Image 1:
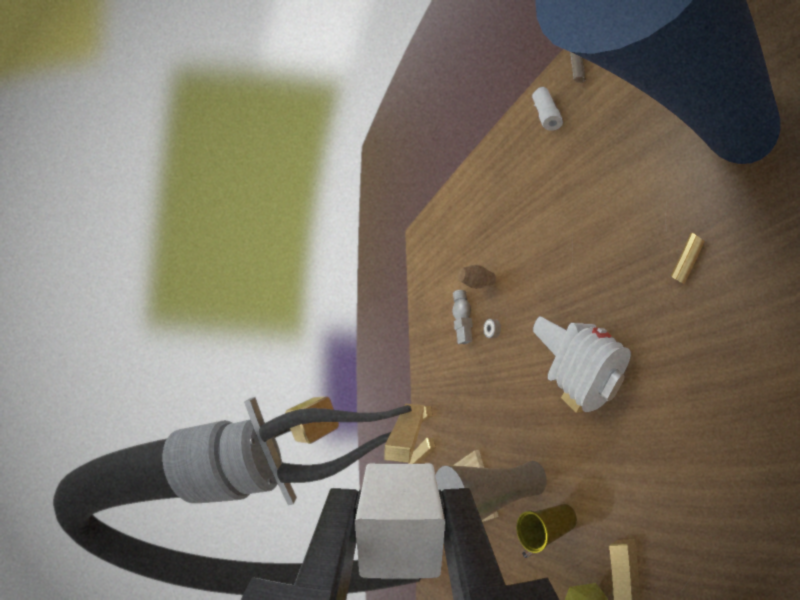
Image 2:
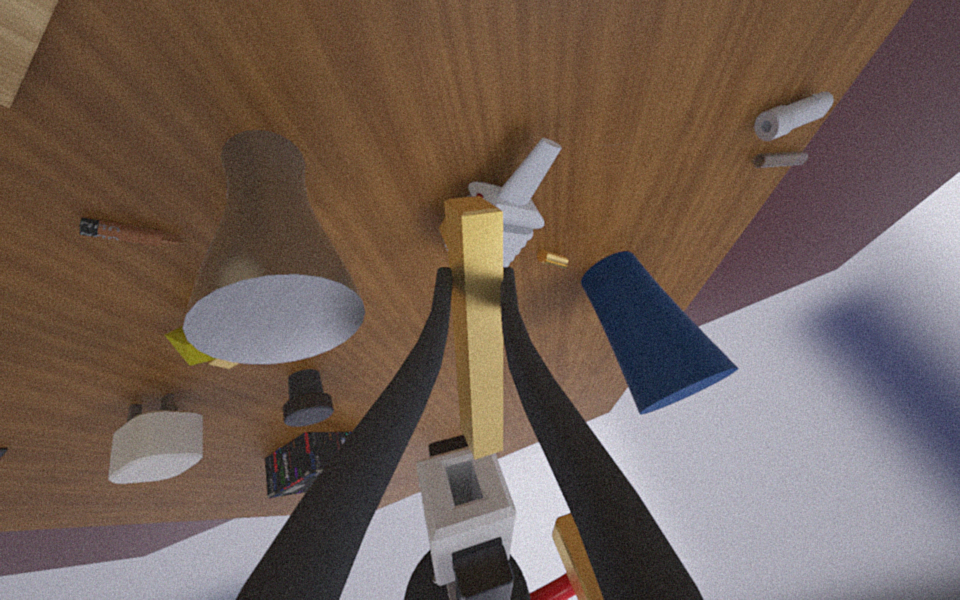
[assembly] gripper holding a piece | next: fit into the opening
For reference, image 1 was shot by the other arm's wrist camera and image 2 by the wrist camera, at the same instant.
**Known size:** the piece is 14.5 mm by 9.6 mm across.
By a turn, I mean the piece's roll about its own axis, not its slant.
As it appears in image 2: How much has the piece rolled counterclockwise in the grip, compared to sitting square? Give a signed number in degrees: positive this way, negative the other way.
20

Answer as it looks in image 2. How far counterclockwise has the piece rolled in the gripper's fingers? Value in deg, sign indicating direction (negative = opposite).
20

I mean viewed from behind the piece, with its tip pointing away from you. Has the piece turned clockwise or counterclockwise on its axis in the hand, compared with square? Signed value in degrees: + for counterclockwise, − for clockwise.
20
